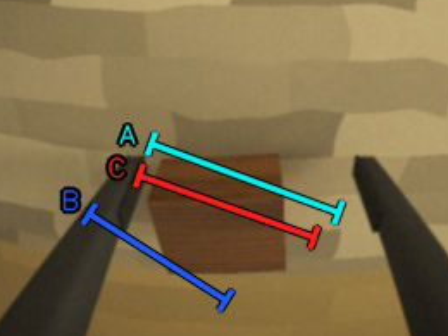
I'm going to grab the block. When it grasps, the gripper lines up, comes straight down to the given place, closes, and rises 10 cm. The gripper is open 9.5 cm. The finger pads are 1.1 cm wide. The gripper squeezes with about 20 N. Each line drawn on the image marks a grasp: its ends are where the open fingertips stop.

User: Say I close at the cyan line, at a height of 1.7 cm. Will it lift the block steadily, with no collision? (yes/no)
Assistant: no
